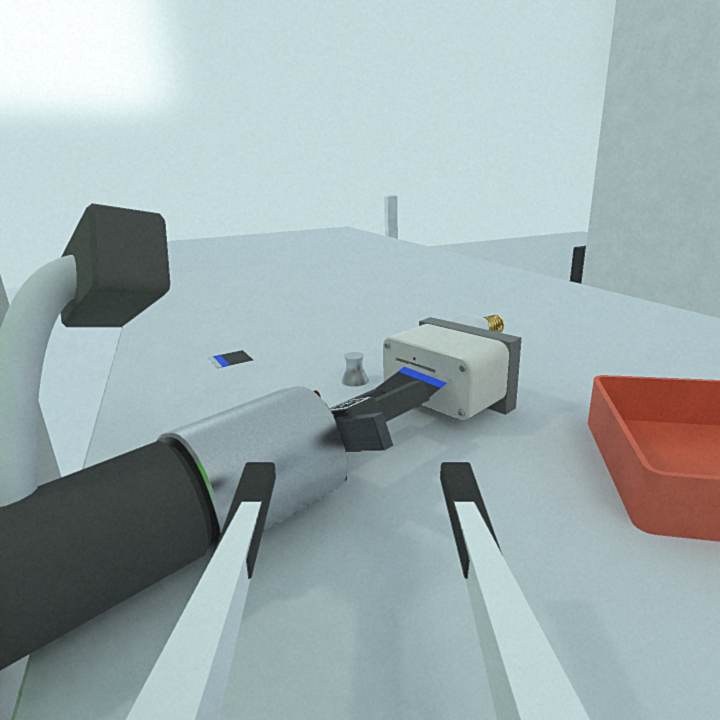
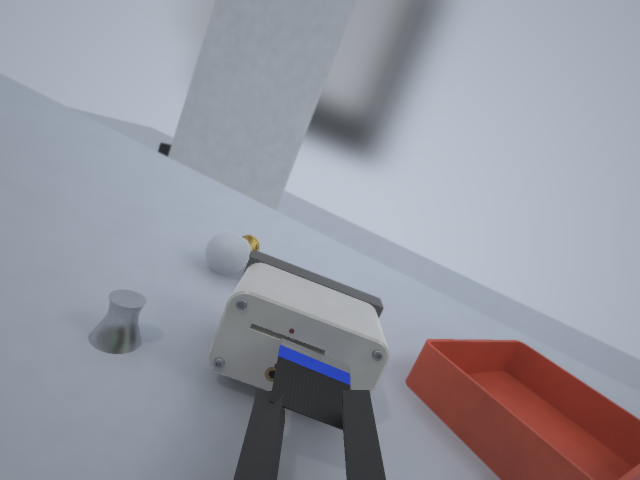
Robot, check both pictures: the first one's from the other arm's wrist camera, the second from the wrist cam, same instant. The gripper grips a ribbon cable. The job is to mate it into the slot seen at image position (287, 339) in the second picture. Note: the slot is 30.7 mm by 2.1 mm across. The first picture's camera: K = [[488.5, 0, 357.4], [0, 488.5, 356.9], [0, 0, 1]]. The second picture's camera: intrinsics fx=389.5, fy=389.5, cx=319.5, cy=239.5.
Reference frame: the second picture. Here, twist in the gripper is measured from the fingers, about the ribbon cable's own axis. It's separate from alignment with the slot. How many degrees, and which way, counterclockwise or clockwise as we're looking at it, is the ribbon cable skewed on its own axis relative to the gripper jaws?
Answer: 28 degrees clockwise
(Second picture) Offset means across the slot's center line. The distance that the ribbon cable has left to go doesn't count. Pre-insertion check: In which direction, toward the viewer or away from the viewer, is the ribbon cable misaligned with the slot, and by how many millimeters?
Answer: Away from the viewer, 3.7 mm
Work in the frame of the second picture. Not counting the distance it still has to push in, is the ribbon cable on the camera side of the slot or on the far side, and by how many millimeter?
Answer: On the far side, 3.7 mm.
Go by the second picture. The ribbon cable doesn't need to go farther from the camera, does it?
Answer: No, it doesn't.
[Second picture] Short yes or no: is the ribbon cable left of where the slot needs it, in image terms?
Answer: No
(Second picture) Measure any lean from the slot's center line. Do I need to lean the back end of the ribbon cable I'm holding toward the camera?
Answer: Yes.
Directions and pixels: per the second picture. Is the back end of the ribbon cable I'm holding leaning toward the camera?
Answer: No.
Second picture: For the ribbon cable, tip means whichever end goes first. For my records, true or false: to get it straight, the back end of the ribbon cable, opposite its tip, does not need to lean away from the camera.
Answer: True
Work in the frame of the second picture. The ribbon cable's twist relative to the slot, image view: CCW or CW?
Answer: CW
